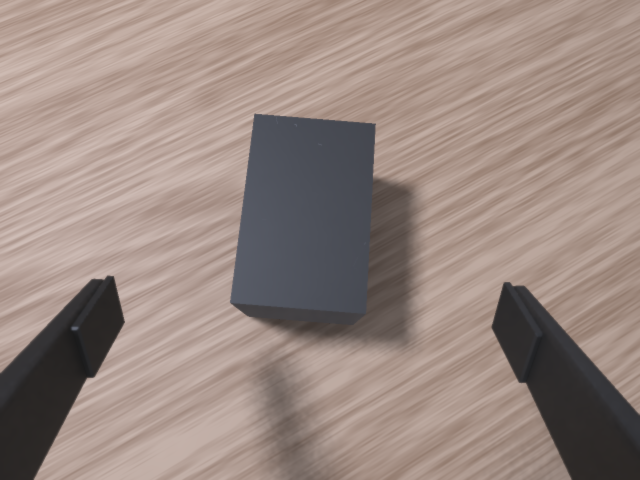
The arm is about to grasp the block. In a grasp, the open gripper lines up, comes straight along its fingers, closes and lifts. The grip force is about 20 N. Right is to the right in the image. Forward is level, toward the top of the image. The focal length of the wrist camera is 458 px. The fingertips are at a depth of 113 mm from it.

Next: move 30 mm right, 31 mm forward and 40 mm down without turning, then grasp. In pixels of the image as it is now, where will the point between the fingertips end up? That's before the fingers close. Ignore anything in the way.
(395, 227)

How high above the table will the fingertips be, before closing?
30 mm

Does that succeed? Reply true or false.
false

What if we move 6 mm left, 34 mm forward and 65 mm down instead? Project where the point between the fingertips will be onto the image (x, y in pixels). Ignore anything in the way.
(294, 237)

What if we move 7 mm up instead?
(310, 298)
